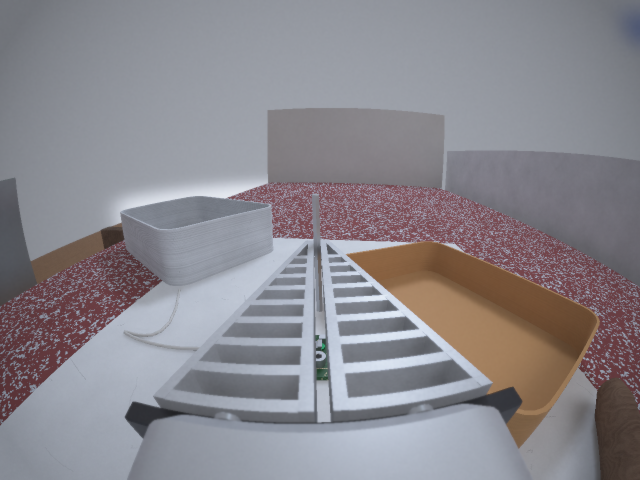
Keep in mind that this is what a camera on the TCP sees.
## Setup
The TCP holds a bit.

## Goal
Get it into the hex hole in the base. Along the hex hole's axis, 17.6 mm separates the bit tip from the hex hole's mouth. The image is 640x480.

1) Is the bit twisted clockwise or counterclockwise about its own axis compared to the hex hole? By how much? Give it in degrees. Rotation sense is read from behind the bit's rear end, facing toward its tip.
Hard to tell from this view: somewhere between 4° clockwise and 45° counterclockwise. I'd look again from closer, or from another side.
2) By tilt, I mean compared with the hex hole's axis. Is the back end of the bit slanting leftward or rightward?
It slants leftward.
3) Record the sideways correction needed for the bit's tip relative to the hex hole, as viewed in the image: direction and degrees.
Left, 2°
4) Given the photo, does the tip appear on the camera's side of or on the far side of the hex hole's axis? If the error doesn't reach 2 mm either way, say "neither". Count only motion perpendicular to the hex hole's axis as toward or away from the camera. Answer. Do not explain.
Far side
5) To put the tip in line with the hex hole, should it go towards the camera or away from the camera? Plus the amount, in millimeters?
Towards, 23.7 mm
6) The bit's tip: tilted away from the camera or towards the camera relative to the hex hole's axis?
Away
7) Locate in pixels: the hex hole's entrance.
(318, 355)
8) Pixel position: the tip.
(319, 310)
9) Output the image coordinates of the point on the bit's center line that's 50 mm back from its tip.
(316, 235)
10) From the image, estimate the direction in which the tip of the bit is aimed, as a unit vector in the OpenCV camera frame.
[0.03, 0.93, 0.37]
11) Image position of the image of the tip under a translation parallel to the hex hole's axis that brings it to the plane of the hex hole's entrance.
(319, 332)
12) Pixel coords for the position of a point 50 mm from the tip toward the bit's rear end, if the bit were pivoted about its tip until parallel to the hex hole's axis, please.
(320, 233)
